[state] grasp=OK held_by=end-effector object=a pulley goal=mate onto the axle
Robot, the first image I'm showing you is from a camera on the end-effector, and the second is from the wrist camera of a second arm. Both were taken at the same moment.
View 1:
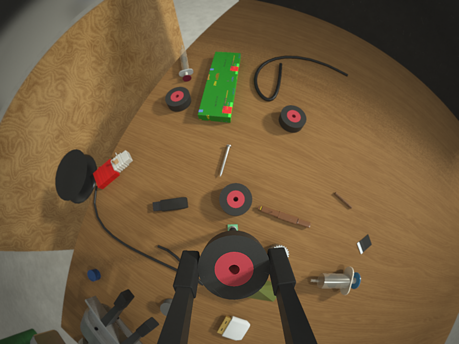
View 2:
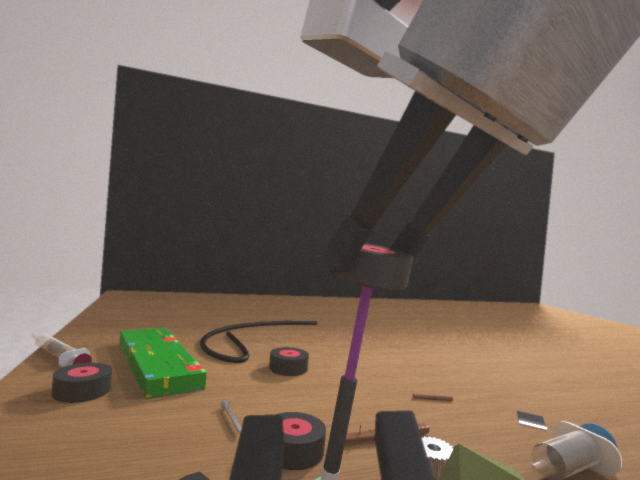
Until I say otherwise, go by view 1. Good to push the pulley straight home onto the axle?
Yes. It's lined up and straight, so slide it straight on.
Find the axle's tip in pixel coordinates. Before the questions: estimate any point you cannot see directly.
x=233, y=258
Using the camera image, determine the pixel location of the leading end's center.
x=233, y=260
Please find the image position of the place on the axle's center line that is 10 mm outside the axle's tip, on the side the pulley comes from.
x=233, y=263
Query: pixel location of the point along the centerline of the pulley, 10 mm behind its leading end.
x=233, y=265
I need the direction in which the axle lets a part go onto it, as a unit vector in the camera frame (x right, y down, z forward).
[0.01, 0.14, 0.99]
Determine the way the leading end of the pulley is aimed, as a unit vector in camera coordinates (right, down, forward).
[0.01, 0.14, 0.99]
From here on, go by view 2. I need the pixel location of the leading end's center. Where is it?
x=369, y=279
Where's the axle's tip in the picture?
x=367, y=286
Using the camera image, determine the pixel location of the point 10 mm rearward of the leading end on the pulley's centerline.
x=372, y=260
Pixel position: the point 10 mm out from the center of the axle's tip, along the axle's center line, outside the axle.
x=371, y=267
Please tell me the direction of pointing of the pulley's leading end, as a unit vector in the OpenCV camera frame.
[-0.18, 0.98, 0.11]
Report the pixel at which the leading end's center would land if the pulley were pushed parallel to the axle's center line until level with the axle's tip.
x=367, y=286
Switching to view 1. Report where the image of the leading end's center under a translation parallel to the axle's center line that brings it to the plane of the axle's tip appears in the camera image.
x=233, y=258
